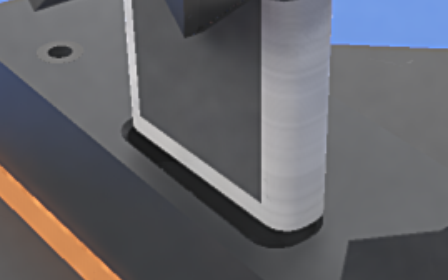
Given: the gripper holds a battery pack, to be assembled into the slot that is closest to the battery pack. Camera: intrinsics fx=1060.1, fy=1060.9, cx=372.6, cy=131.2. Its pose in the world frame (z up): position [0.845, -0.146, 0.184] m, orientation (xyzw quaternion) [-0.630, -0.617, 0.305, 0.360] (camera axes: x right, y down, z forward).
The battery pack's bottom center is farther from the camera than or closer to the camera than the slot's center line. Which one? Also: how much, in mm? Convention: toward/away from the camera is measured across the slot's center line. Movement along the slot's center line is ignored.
2 mm farther

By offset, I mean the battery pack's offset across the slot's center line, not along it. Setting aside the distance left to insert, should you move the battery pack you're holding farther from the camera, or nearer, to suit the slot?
Nearer

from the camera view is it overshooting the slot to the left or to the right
to the right

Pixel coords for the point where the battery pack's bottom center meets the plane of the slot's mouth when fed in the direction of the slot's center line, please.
(224, 167)

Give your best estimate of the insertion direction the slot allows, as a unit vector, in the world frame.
[0.00, 0.00, -1.00]

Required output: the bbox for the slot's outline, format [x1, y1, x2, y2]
[129, 111, 314, 243]

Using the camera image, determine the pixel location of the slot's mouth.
(217, 172)

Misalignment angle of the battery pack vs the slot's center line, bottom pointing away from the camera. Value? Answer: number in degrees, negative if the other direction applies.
0

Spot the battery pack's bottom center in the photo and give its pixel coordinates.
(224, 164)

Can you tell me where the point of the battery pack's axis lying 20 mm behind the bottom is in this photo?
(222, 85)

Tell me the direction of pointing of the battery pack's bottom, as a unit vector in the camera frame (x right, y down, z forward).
[-0.06, 0.83, 0.55]

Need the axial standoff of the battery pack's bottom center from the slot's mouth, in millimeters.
1
